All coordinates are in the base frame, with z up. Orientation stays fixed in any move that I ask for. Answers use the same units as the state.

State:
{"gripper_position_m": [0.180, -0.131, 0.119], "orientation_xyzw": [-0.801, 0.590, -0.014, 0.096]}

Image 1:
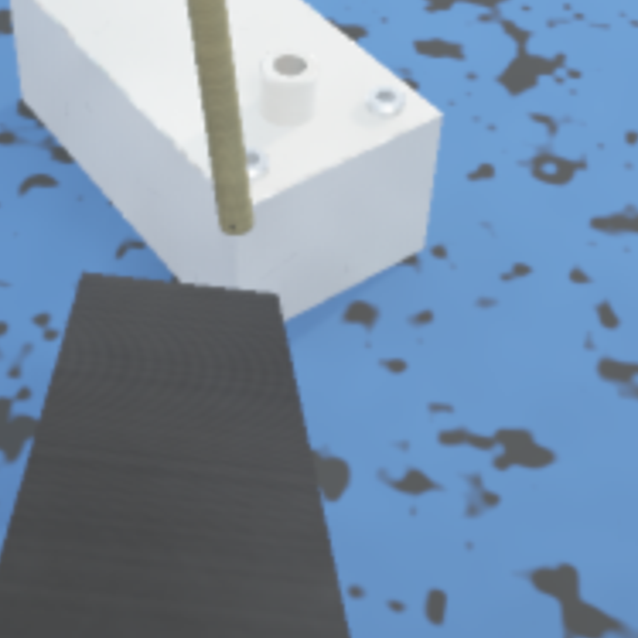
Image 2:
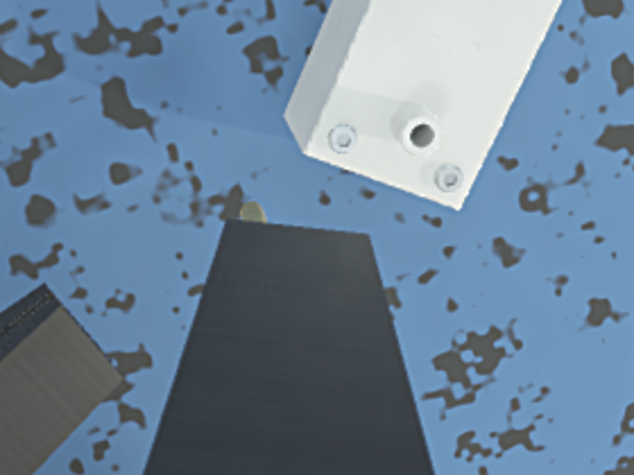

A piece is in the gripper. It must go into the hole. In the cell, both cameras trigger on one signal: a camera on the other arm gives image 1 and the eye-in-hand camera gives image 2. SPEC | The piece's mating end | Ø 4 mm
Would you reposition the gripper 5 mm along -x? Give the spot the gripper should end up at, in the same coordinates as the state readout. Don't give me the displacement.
[0.175, -0.131, 0.119]
